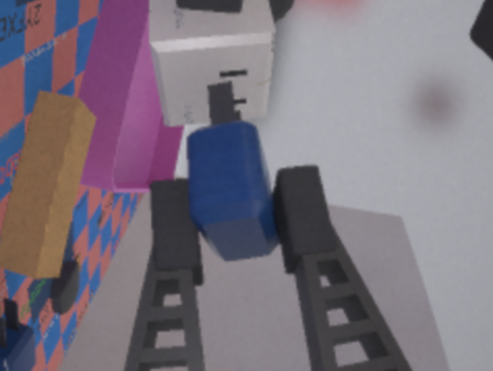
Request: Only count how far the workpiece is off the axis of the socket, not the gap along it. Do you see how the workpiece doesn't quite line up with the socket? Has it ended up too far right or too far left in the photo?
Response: It's ended up too far left.

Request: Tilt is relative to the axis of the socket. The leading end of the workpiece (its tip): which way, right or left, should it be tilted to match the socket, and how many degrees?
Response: Left, 2°

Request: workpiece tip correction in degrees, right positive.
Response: -2

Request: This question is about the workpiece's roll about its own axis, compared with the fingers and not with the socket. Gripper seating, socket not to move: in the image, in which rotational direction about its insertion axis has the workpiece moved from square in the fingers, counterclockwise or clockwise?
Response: Counterclockwise

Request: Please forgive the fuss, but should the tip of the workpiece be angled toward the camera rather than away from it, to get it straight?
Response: Yes

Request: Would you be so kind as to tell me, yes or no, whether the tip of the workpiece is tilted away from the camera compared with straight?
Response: Yes

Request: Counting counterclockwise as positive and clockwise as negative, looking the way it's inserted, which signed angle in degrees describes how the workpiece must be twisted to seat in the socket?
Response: -11°

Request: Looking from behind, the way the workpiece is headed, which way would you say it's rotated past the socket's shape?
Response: Counterclockwise.
